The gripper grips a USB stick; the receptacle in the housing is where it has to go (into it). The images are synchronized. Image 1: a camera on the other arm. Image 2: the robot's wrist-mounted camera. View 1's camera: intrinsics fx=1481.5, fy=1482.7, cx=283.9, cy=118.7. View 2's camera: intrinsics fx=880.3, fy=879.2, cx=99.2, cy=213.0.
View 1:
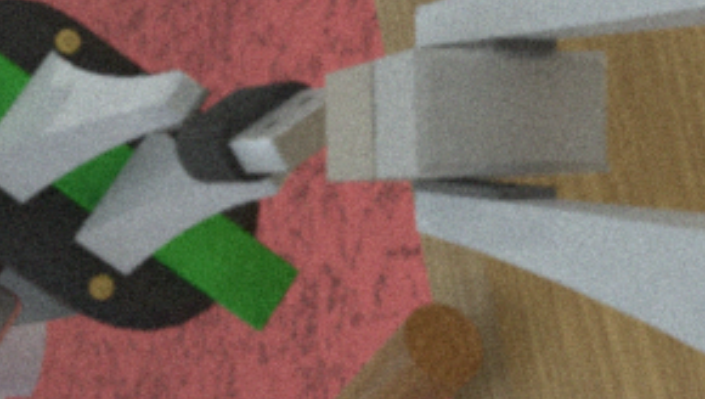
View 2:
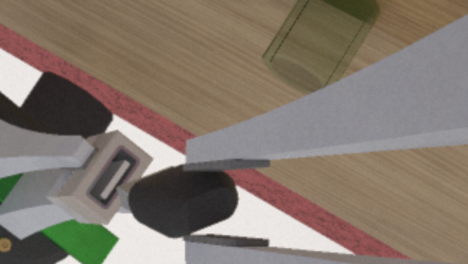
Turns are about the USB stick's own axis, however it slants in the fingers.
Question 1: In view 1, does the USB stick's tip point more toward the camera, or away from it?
toward

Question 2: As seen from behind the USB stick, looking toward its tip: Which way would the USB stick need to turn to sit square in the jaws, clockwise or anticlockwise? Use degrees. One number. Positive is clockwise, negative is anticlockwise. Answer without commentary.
21

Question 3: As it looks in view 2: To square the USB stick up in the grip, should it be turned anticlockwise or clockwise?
clockwise

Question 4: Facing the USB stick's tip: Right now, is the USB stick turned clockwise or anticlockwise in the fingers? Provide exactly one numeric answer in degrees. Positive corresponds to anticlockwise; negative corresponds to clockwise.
-21

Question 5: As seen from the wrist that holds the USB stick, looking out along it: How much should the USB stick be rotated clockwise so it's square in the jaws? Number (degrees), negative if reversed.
21
